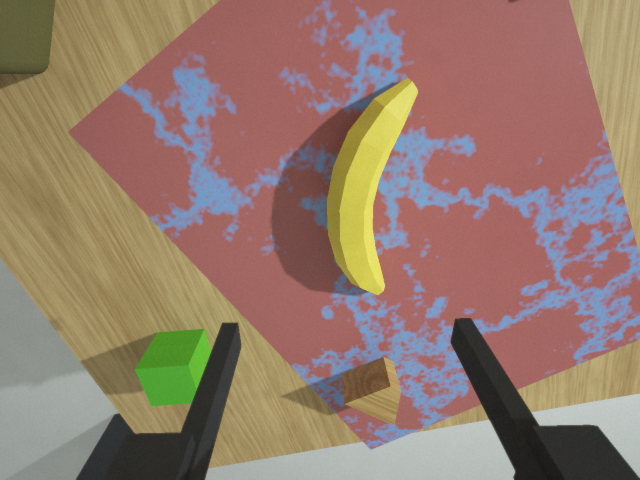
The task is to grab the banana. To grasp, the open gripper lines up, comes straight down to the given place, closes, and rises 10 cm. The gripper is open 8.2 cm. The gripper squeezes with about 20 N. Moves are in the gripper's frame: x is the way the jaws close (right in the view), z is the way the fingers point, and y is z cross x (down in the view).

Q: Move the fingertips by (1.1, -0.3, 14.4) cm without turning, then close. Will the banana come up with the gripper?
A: Yes.

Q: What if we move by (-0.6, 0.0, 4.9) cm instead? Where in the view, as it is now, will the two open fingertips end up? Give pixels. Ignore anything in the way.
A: (247, 268) and (406, 265)
